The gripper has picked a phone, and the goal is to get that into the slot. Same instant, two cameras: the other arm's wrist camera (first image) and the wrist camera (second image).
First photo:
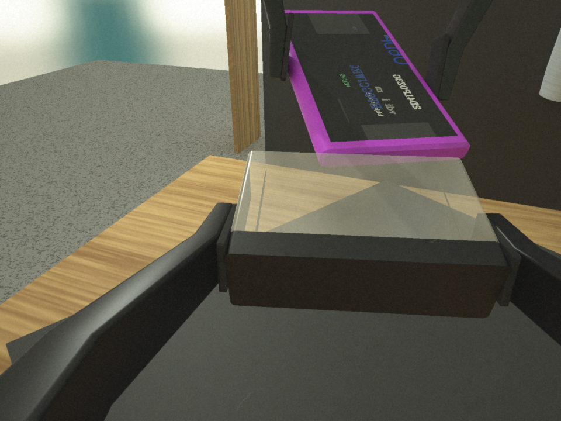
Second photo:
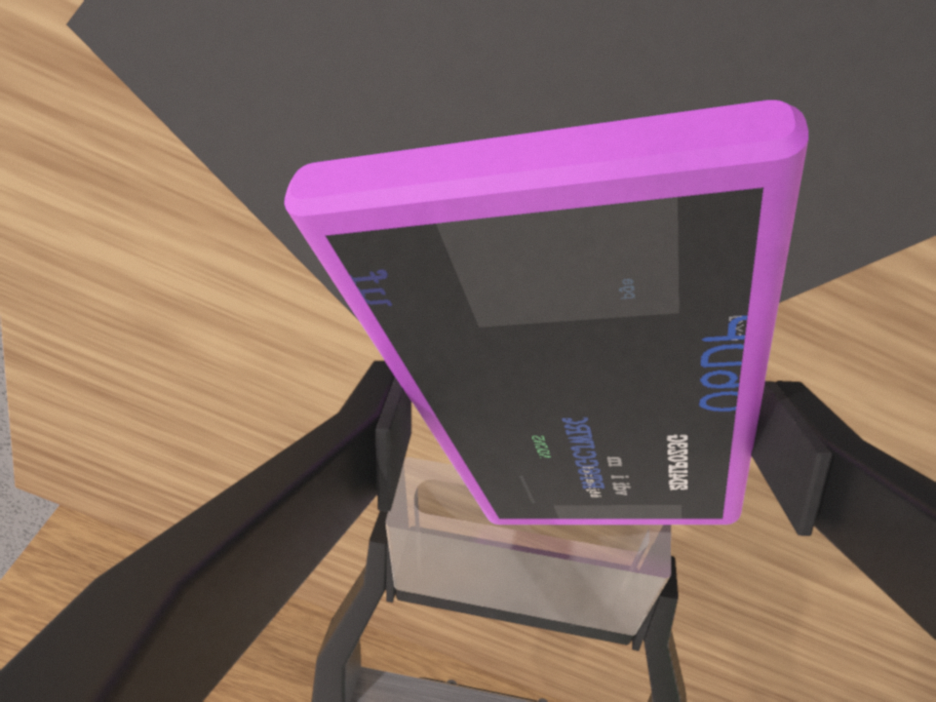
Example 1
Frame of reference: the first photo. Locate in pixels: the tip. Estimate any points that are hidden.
(397, 157)
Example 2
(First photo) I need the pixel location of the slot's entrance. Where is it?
(350, 179)
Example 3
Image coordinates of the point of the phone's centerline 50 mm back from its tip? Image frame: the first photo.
(357, 81)
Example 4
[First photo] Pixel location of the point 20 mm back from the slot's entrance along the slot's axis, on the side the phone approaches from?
(347, 149)
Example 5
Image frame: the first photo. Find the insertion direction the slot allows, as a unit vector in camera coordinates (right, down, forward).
[-0.07, 0.64, -0.77]
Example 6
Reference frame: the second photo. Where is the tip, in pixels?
(608, 508)
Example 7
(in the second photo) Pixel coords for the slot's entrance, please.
(530, 514)
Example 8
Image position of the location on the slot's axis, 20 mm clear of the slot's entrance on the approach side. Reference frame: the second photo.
(538, 473)
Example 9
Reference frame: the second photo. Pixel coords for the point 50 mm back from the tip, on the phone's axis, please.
(584, 409)
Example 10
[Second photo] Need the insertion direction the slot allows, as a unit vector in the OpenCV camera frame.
[-0.03, 0.64, 0.77]
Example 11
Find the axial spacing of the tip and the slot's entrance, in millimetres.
12.8 mm
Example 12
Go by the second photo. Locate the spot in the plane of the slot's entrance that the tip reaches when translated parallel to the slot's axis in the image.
(599, 533)
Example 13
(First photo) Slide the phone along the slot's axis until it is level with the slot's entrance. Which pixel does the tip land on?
(402, 177)
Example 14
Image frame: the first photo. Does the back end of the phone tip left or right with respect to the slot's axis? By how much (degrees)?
left, 10.9 deg
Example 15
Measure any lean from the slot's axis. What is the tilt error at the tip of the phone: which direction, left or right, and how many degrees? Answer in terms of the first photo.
Right, 10.9°
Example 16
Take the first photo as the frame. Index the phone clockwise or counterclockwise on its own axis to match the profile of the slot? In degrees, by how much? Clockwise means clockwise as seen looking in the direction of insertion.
clockwise, 4.8 deg
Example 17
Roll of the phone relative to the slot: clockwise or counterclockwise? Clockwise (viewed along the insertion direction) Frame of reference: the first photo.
counterclockwise
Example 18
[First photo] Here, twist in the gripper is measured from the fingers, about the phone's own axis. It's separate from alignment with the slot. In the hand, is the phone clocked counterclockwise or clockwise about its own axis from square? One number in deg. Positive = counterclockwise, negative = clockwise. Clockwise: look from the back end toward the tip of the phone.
-1.1
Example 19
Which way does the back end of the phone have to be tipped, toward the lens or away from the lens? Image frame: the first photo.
Away from the lens
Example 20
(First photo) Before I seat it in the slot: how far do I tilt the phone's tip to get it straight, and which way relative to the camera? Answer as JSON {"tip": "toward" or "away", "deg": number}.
{"tip": "toward", "deg": 13.2}
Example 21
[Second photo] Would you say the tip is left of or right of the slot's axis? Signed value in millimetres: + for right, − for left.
17.6
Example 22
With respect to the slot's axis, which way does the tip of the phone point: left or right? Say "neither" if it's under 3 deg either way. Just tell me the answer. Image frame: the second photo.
right
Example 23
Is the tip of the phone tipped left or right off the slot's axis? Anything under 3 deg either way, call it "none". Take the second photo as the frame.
right
